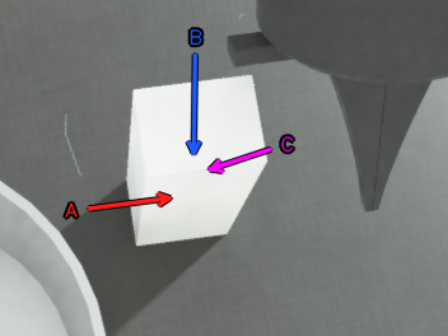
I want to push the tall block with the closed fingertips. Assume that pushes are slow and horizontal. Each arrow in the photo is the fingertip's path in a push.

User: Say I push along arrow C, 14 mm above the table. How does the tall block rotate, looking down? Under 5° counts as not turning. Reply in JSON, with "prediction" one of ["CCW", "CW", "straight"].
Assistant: {"prediction": "CCW"}
